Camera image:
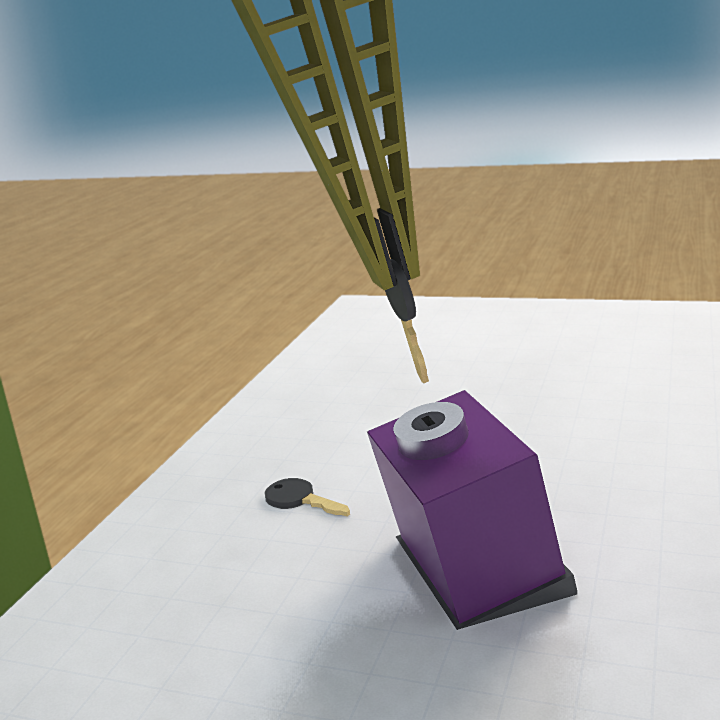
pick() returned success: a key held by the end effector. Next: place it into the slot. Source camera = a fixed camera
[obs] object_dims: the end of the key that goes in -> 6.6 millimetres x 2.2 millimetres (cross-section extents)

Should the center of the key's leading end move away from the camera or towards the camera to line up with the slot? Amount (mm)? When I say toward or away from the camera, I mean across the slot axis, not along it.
0.9 mm away
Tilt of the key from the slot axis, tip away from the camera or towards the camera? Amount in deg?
6 degrees towards
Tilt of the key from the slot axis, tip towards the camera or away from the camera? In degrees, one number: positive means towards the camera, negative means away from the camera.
+6
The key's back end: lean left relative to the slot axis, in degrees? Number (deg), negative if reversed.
+1
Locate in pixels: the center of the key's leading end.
[425, 381]
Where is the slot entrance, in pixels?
[428, 421]
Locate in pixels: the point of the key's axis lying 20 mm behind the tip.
[409, 329]
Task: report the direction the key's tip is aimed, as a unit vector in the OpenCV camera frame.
[0.29, 0.90, 0.33]
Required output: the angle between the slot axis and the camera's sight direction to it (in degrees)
60
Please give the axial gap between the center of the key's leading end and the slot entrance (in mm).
16.0
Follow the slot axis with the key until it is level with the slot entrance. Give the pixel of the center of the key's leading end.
[436, 419]
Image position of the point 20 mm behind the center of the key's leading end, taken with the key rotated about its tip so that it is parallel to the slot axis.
[410, 331]
